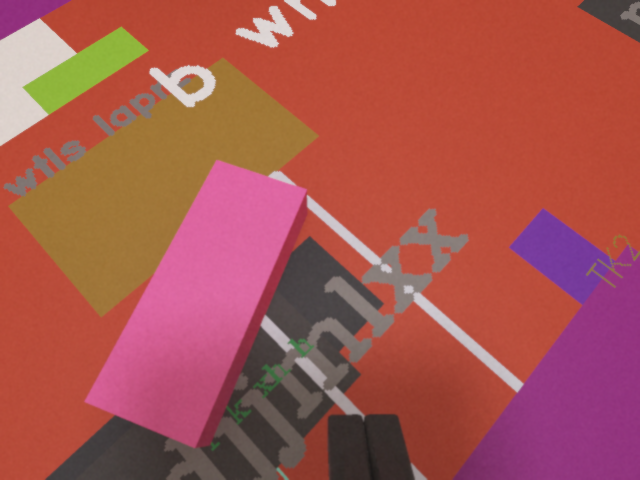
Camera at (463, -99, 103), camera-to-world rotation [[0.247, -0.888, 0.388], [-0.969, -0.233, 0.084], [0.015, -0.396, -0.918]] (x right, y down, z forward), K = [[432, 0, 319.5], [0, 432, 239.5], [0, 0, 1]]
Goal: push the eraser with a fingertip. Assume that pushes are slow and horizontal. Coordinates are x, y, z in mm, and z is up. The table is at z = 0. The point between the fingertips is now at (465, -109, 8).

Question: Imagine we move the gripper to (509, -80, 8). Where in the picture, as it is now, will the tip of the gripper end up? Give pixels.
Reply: (285, 210)

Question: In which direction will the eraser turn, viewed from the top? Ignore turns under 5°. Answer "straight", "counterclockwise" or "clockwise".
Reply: counterclockwise

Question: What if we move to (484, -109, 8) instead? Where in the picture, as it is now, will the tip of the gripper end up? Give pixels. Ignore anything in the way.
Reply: (380, 337)

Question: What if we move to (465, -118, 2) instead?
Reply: (401, 440)

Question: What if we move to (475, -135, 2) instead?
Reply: (488, 414)
